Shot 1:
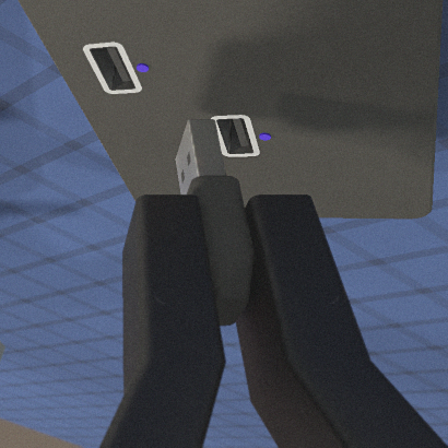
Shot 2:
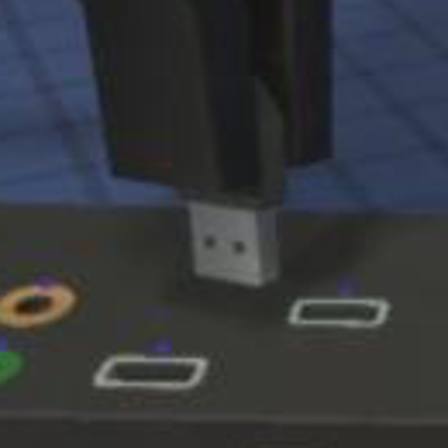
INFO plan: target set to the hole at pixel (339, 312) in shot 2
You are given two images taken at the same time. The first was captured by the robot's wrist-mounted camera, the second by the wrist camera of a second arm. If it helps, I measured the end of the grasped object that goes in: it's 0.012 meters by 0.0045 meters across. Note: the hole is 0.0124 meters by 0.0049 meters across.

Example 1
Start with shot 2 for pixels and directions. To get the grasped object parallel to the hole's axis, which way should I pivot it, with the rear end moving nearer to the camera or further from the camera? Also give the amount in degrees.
nearer, 13 degrees
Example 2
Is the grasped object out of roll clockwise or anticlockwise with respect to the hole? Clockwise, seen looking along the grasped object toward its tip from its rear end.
clockwise
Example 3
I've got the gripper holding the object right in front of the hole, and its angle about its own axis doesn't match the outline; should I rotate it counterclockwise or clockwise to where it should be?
Rotate it 23° counterclockwise.
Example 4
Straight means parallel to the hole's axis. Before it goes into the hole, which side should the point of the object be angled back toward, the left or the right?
It should be angled back toward the right.
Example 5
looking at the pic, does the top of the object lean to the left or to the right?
right
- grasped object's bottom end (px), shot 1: (194, 139)
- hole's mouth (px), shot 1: (235, 136)
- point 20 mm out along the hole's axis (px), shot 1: (229, 234)
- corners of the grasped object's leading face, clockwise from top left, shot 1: (187, 118), (215, 118), (200, 159), (174, 159)
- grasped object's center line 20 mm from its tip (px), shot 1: (213, 246)
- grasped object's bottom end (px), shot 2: (237, 276)
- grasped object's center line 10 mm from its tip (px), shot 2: (232, 213)
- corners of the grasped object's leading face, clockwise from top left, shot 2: (194, 275), (215, 266), (280, 278), (260, 287)
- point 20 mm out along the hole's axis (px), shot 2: (326, 201)
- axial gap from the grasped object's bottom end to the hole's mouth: 8.7 mm
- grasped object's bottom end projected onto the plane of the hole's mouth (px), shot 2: (245, 324)
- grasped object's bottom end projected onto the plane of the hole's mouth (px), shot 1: (198, 97)
